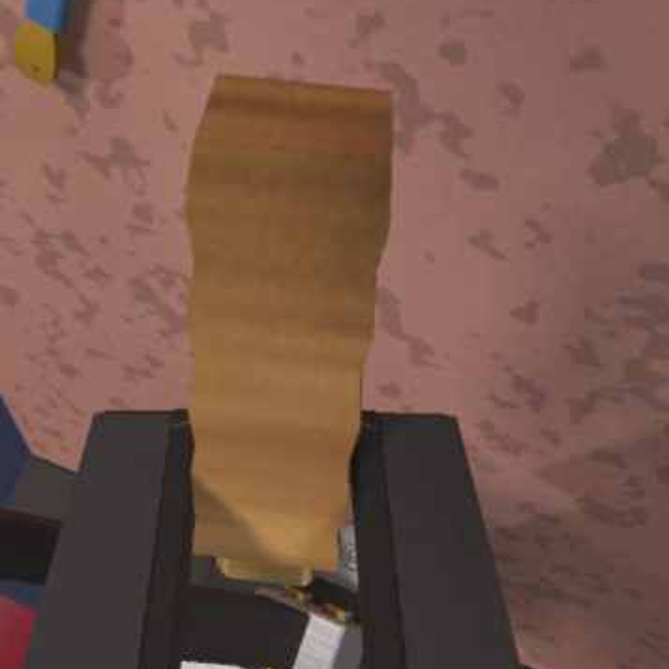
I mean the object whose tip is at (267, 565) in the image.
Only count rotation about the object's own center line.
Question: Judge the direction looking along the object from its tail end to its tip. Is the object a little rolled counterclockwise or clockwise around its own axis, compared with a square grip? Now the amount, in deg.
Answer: 6° clockwise
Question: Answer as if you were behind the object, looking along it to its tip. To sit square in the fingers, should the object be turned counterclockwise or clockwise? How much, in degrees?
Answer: 6° counterclockwise
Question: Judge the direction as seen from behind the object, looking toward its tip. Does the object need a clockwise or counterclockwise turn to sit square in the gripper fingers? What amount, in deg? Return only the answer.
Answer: 6° counterclockwise
